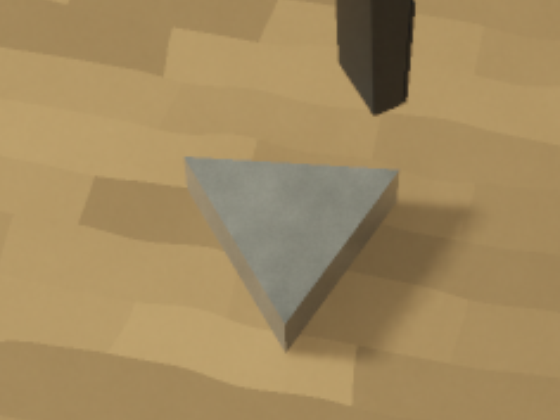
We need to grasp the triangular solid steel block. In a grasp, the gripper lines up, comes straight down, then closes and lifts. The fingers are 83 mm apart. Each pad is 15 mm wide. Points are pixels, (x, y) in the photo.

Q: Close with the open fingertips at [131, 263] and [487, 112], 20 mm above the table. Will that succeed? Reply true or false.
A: false
